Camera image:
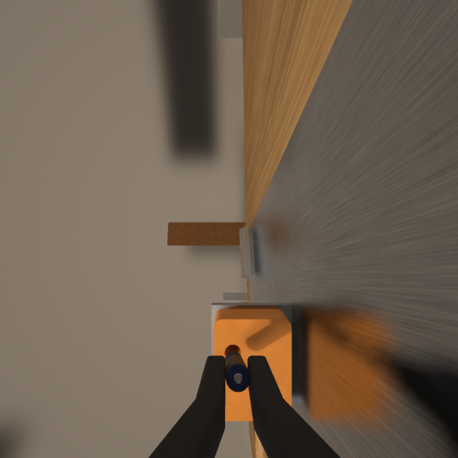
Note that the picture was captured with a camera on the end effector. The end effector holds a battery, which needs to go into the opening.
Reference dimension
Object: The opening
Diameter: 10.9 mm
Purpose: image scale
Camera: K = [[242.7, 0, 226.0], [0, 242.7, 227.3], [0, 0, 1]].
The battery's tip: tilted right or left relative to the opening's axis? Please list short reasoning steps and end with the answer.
Tip at [233, 361]
30 mm back along its center line: [236, 371]
If it were straight, that would be at [235, 396]
The difference has a component of 2.2 px right
At about 2.13 px/mm, that's 2.2 / 2.13 = 1.0 mm
Its rear end leans asin(1.0 / 30) = 2° that way, so its tip points left
=> left
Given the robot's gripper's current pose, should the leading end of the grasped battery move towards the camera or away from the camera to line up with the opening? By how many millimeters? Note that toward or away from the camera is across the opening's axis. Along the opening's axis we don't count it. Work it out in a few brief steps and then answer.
Tip at [233, 361], opening at [232, 352]
Gap along the axis ≈ 15.7 mm
Pushed straight in, it lands at [232, 347]
Its miss has a component of 5.0 px towards the camera
Scale that way ≈ 1.53 px/mm
Offset = 5.0 / 1.53 = 3.3 mm
=> away, 3.3 mm
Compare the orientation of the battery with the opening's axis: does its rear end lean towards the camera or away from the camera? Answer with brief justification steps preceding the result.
Tip at [233, 361]
30 mm back along its center line: [236, 371]
If it were straight, that would be at [235, 396]
The difference has a component of 22.6 px towards the camera
At about 2.13 px/mm, that's 22.6 / 2.13 = 10.6 mm
Its rear end leans asin(10.6 / 30) = 21° that way, so its tip points away from the camera
=> towards
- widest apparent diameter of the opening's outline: 17 px
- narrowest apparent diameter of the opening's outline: 17 px
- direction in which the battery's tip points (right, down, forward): [-0.02, 0.35, 0.94]
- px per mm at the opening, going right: 1.5
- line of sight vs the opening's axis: 27°
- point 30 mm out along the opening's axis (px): [234, 382]
